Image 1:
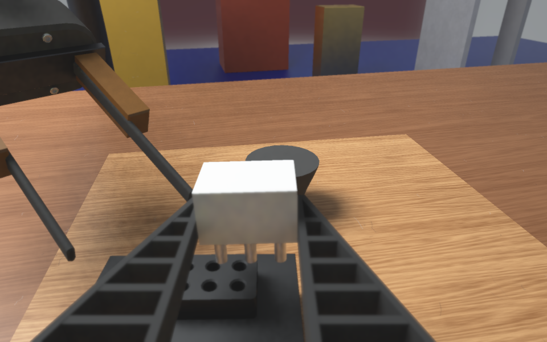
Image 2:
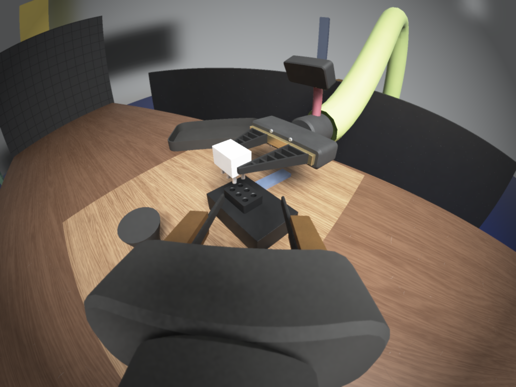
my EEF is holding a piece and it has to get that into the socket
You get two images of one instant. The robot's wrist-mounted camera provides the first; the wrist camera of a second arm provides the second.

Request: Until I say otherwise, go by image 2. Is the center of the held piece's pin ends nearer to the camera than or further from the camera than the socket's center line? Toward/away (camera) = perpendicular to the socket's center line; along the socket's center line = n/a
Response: Further
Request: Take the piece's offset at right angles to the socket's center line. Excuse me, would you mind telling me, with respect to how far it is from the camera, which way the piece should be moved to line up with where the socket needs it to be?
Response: Nearer the camera
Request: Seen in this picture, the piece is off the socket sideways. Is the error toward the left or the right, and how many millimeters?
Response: Toward the left, 10.4 mm
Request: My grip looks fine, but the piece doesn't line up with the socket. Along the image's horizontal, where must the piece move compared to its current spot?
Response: To the right of it.
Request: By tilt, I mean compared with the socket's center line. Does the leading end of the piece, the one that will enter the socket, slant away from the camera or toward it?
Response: away
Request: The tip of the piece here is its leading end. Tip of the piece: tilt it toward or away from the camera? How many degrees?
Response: Toward, 2.0°
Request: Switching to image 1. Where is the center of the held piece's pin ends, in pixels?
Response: x=251, y=250
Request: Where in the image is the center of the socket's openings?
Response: x=211, y=275
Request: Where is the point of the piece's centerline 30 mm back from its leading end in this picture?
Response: x=247, y=188
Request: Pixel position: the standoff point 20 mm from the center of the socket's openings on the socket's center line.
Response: x=207, y=238
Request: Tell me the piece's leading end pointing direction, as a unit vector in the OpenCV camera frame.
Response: [0.03, 0.89, 0.45]
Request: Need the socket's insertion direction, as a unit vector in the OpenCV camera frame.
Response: [0.00, 0.88, 0.47]
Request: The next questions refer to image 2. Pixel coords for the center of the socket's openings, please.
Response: x=242, y=192
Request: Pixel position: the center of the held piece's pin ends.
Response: x=232, y=175
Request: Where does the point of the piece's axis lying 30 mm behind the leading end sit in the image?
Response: x=231, y=153
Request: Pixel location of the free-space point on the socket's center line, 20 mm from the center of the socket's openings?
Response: x=242, y=177
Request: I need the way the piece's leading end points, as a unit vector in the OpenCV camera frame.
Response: [-0.02, 0.75, 0.67]
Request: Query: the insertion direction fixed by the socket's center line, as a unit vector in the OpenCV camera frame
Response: [-0.01, 0.77, 0.64]
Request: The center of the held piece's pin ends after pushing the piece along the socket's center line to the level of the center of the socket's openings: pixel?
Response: x=233, y=184
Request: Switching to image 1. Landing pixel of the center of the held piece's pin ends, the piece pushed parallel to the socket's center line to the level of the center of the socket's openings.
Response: x=252, y=274
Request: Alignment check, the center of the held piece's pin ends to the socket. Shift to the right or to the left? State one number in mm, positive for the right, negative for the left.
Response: -17.9
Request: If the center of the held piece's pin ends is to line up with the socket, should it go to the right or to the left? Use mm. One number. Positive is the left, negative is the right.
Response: 17.9
